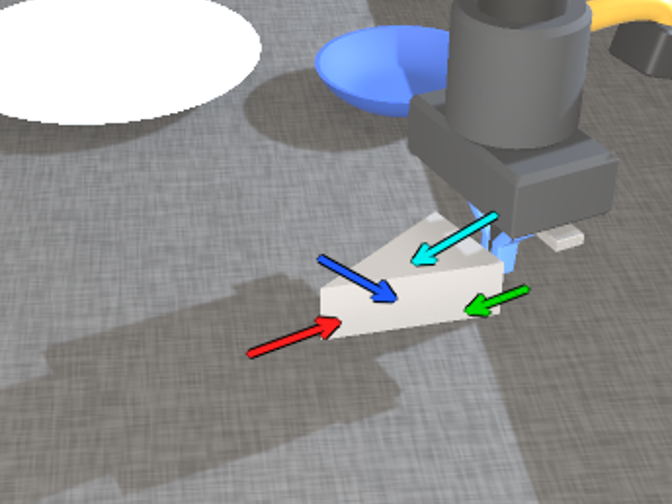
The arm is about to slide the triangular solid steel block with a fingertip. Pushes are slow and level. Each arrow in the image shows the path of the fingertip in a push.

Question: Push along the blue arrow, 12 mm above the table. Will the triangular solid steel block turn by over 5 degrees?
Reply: Yes.
